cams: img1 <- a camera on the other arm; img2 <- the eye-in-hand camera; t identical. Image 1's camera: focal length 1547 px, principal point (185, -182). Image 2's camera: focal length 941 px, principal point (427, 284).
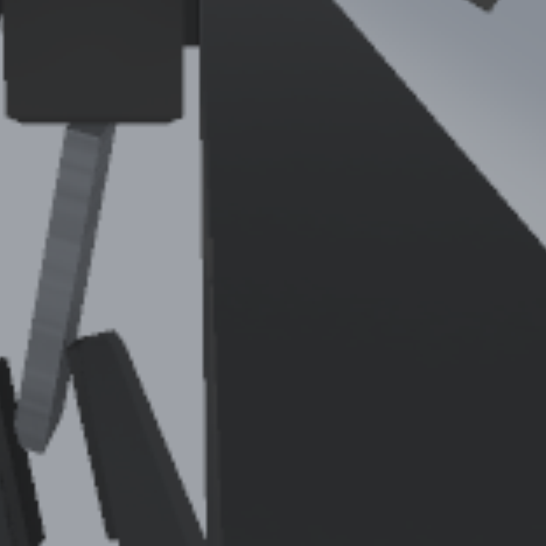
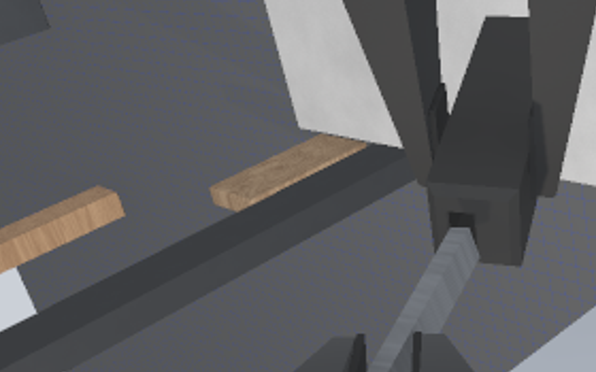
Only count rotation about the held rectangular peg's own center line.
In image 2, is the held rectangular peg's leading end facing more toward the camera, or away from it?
Away

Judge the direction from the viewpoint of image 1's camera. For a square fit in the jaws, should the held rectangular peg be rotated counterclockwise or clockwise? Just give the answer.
Counterclockwise
